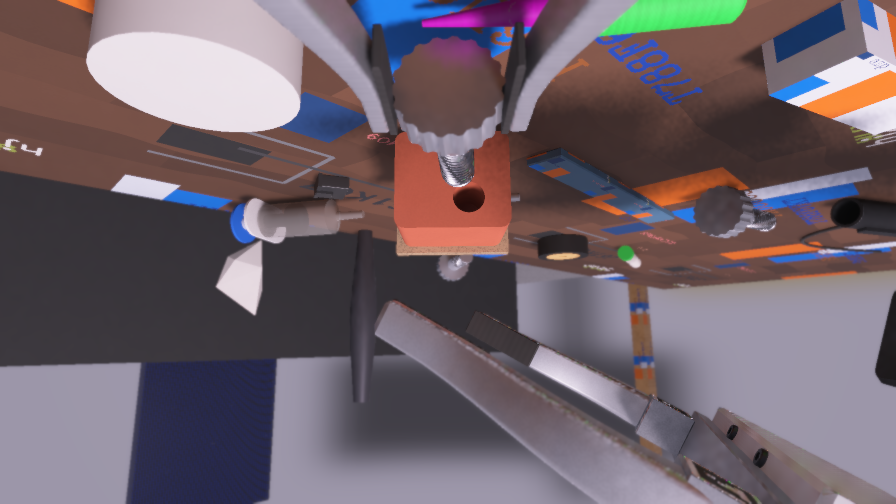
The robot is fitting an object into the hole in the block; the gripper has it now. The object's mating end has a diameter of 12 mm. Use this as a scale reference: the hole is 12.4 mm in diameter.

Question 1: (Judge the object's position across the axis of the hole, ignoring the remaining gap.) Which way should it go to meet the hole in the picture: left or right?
Right
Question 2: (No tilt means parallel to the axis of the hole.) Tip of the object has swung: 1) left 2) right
2
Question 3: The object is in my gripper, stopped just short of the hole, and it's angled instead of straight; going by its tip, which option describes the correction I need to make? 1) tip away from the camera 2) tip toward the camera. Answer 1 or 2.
1
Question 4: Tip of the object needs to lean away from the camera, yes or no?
Yes
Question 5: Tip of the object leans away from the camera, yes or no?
No
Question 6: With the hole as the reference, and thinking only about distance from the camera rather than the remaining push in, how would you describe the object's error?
Further from the camera than the target
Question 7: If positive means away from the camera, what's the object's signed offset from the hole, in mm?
+3 mm
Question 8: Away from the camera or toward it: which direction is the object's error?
Away from the camera.
